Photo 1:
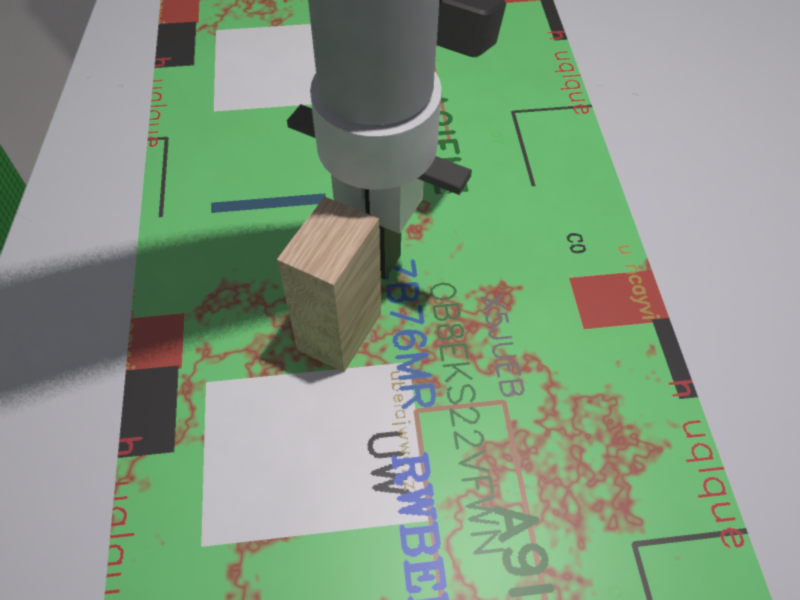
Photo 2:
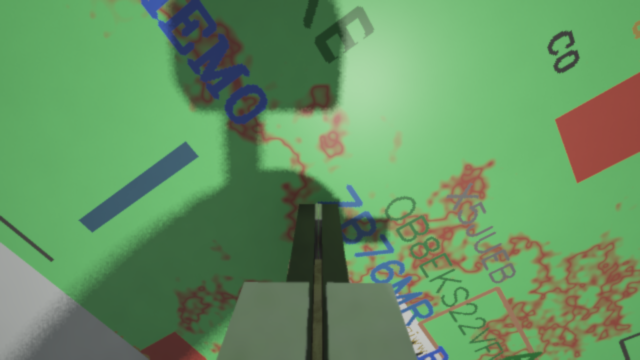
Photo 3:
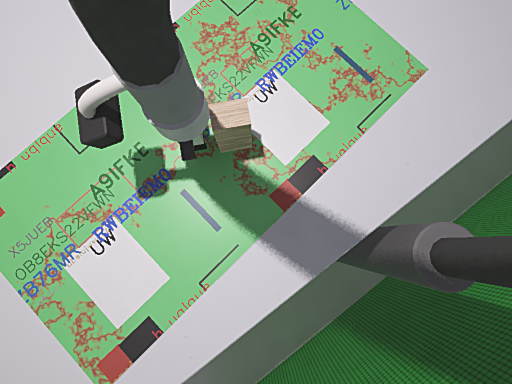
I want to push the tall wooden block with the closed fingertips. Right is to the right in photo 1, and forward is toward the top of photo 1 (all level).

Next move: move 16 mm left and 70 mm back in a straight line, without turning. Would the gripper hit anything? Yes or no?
Yes
